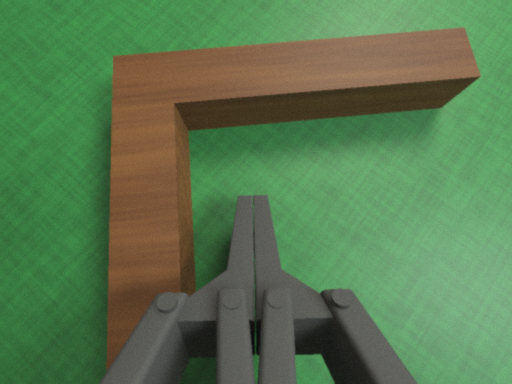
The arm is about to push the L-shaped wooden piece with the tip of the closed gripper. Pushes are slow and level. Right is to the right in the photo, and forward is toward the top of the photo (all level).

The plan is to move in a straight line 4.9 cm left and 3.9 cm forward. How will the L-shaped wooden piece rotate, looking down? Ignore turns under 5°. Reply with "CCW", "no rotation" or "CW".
CW

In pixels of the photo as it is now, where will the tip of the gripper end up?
[136, 122]

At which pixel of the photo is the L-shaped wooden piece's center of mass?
[244, 134]
